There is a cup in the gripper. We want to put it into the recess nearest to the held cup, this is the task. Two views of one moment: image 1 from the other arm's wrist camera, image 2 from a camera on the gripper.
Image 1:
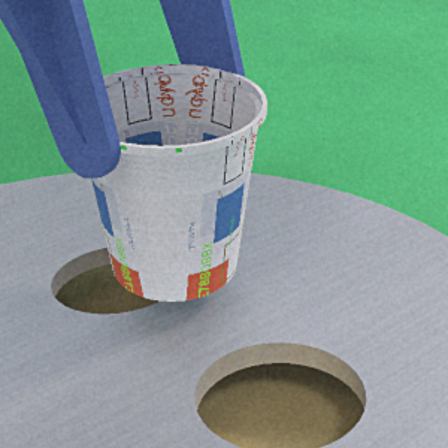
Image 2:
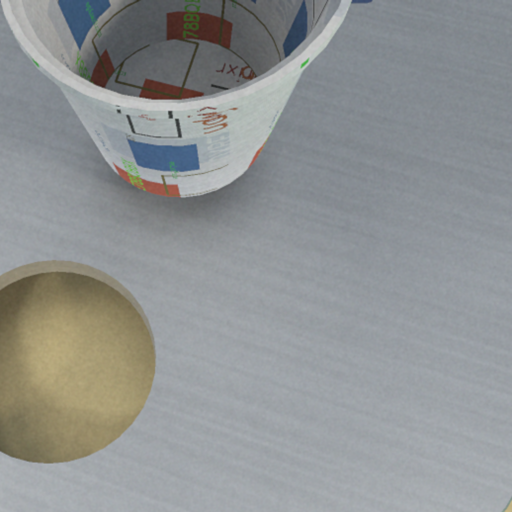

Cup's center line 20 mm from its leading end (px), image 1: [172, 195]
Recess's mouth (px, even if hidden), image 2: [168, 59]
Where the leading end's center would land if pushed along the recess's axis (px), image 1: [177, 291]
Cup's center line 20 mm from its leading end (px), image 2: [178, 55]
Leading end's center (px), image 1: [174, 261]
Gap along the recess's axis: 9 mm
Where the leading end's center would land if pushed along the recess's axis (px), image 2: [178, 140]
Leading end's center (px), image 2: [180, 114]
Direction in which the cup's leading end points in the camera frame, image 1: [0.02, 0.88, 0.47]
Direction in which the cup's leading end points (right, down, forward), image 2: [0.13, 0.27, 0.95]
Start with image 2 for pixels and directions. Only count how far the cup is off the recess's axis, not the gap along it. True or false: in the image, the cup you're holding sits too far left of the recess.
False
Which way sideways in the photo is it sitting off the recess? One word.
right
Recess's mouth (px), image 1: [117, 277]
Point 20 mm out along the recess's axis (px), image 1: [109, 211]
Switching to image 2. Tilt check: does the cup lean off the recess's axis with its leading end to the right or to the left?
Right
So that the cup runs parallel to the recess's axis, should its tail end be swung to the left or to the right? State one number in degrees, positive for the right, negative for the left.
4
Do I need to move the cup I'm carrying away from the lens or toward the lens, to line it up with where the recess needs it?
I need to move it away from the lens.
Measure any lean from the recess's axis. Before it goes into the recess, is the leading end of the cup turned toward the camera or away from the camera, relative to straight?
away
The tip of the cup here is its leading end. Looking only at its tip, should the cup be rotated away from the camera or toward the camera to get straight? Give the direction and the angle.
Toward the camera, 6°
